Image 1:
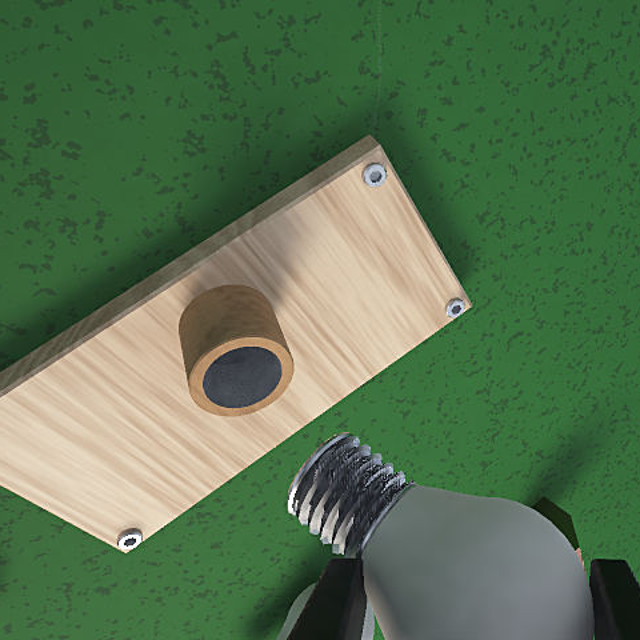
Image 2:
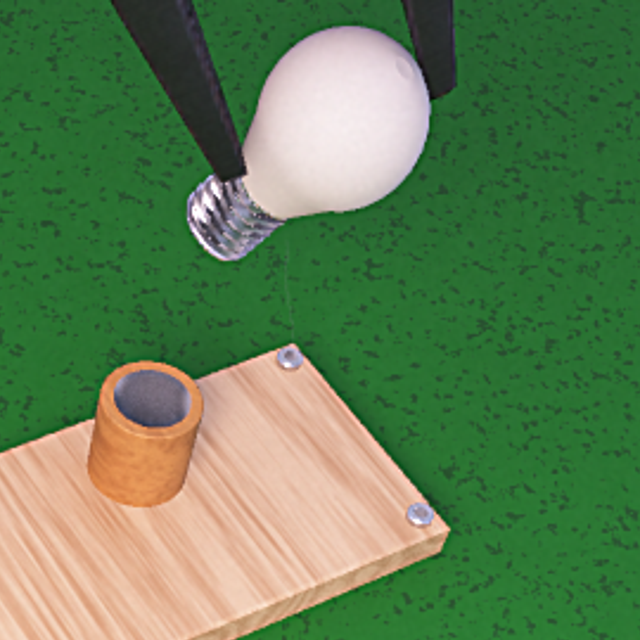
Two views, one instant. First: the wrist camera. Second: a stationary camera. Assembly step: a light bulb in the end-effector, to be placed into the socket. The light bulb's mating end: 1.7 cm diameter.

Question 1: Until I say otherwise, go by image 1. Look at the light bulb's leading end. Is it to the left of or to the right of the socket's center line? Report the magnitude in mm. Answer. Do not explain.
8.1 mm right
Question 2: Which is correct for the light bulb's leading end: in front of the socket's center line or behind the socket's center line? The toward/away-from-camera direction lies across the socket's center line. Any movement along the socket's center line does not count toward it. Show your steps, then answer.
Image 1: leading end at [319, 470], socket at [243, 377]
Image 2: leading end at [215, 226], socket at [152, 398]
Let g be the gap along the axis, d the offset away from image 1's camera, and s the offset to the right in image 1
s ≈ 8.1 mm
In image 1 it looks 19.9 mm out along the axis: 0.64 g + 0.77 d - 0.03 s = 19.9
In image 2 it looks 36.0 mm out along the axis: 0.71 g - 0.65 d + 0.26 s = 36.0
Solving: g = 40.7 mm, d = -7.7 mm
Answer: In front
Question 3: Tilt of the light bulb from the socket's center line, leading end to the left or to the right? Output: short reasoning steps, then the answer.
Leading end at [319, 470]
30 mm back along its center line: [453, 580]
If it were straight, that would be at [376, 624]
The difference has a component of 93.3 px to the right
At about 6.85 px/mm, that's 93.3 / 6.85 = 13.6 mm
Its rear end leans asin(13.6 / 30) = 27° that way, so its leading end points to the left
Answer: Left
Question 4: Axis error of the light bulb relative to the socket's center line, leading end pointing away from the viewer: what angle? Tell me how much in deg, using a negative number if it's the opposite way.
-16
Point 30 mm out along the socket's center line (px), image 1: [271, 473]
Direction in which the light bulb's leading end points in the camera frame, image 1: [-0.81, -0.46, 0.37]
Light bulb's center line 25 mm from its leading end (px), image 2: [298, 156]
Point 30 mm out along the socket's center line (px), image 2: [175, 294]
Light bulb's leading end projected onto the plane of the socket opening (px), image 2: [180, 371]
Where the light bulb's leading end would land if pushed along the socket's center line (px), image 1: [271, 340]
